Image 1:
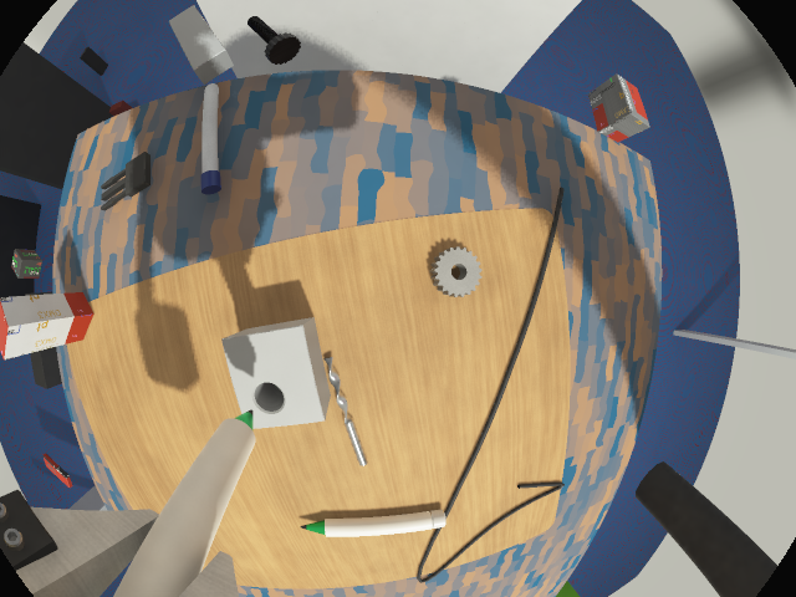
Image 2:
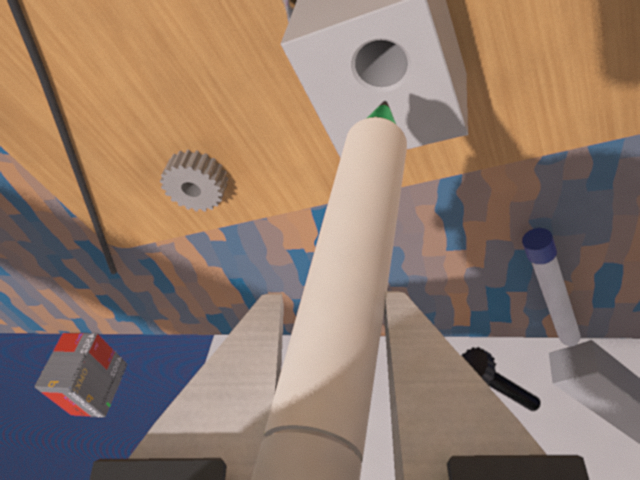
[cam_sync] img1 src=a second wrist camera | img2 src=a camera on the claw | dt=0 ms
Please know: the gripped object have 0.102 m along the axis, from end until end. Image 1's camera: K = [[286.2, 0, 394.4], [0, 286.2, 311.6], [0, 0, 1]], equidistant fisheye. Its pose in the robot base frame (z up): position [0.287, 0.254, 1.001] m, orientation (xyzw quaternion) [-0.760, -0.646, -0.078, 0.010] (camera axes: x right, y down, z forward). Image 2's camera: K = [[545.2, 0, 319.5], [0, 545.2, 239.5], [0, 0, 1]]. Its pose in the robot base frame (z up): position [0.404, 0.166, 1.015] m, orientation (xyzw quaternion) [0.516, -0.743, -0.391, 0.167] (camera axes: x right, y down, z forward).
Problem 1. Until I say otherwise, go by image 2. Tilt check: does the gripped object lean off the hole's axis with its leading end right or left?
Right
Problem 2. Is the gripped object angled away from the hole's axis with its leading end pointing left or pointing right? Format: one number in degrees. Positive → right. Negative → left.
2
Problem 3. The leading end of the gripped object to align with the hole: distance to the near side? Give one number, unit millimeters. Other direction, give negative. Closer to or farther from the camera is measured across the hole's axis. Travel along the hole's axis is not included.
-0.2
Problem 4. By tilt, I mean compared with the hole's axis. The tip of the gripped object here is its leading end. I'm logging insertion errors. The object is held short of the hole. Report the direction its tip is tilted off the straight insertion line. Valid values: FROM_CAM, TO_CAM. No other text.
FROM_CAM
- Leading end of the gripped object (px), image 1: (251, 411)
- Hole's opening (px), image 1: (268, 398)
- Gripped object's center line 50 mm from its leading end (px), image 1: (203, 495)
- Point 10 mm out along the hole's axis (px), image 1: (262, 406)
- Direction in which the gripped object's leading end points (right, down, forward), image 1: [-0.15, -0.17, 0.97]
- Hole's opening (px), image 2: (380, 66)
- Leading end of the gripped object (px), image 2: (385, 102)
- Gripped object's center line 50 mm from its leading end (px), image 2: (356, 239)
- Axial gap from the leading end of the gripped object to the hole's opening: 16.8 mm
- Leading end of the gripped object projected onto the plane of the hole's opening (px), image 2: (389, 66)
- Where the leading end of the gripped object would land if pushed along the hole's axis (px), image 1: (263, 396)
